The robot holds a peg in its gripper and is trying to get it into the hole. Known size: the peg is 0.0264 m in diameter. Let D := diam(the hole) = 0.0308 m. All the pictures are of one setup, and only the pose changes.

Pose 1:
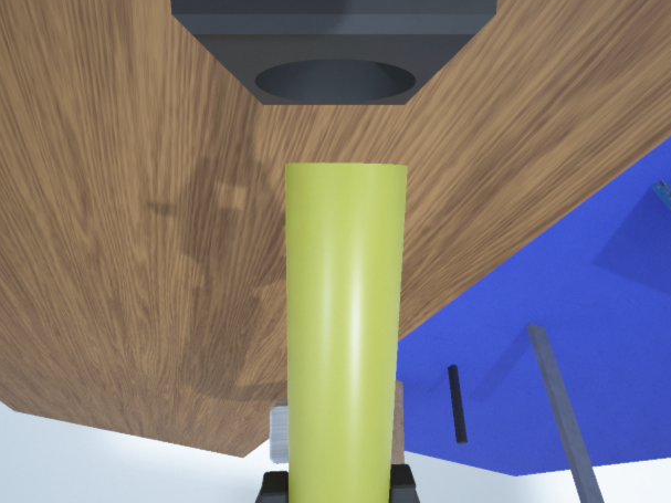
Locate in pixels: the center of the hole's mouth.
(335, 85)
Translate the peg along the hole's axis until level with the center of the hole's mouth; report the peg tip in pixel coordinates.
(346, 92)

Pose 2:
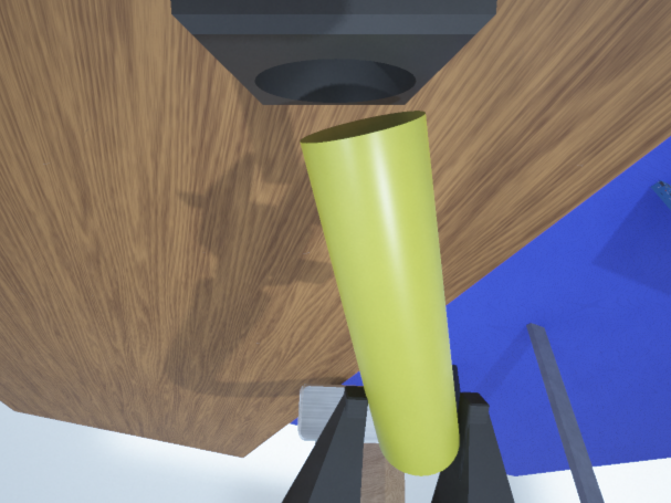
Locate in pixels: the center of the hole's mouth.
(335, 85)
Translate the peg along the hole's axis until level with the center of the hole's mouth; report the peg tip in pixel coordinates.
(361, 90)

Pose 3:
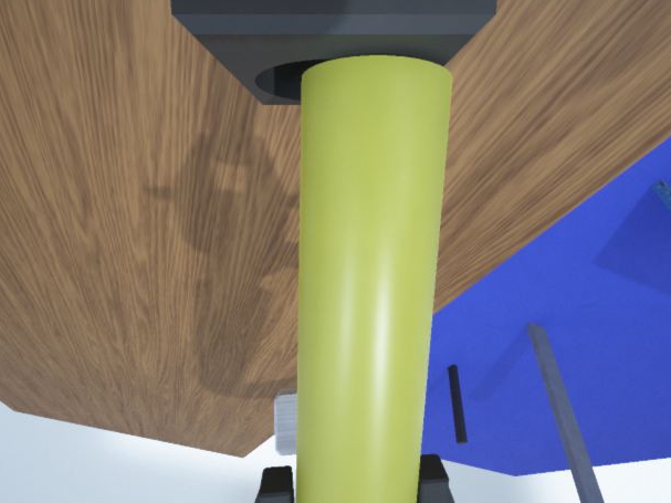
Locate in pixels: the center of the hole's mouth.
(335, 85)
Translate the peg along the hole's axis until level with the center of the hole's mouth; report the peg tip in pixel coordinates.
(375, 77)

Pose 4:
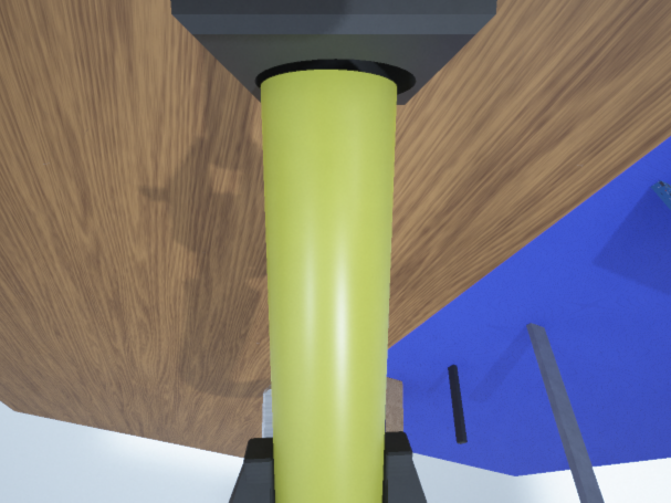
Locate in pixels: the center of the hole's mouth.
(335, 85)
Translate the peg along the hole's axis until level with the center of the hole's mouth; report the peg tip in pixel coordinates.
(328, 86)

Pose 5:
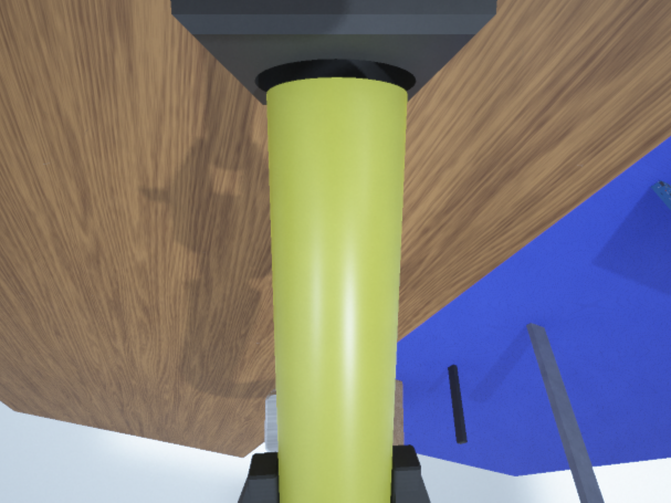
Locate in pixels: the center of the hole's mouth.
(335, 85)
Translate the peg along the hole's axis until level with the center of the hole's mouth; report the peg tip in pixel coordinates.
(336, 83)

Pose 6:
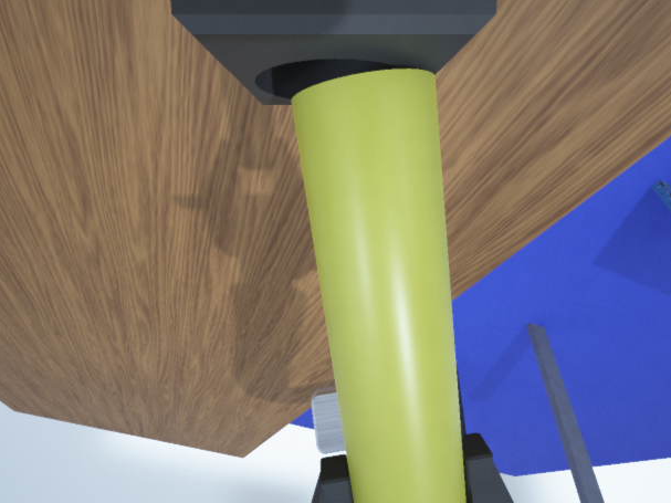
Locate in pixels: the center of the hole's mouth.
(335, 85)
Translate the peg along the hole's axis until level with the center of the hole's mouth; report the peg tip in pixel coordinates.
(361, 81)

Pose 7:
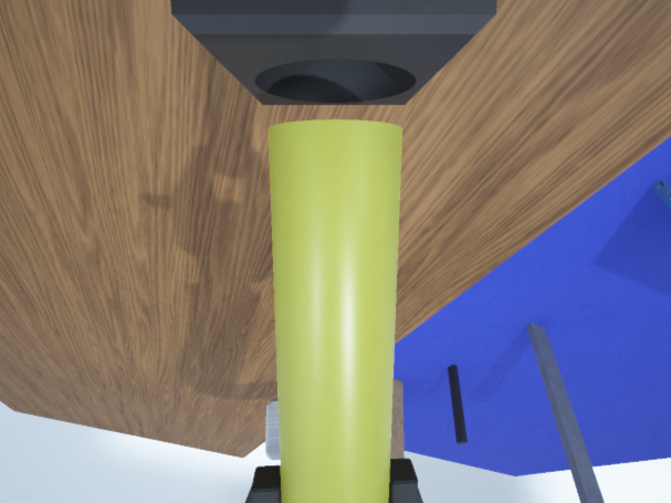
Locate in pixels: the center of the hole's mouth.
(335, 85)
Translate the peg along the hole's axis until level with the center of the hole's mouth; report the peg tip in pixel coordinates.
(335, 85)

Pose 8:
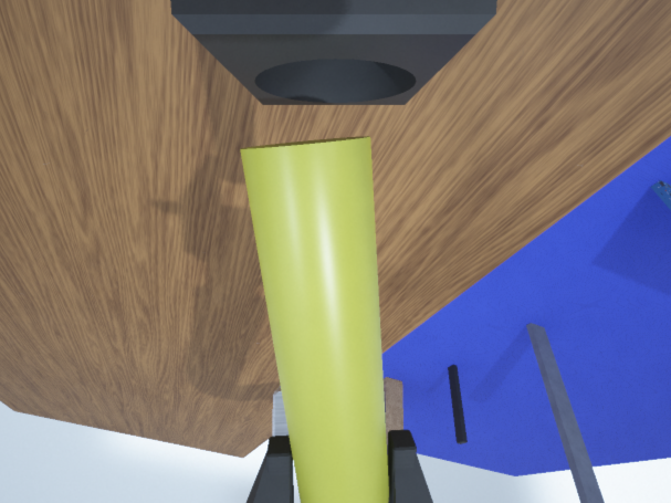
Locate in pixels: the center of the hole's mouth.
(335, 85)
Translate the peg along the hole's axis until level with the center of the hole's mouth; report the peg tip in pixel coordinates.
(305, 87)
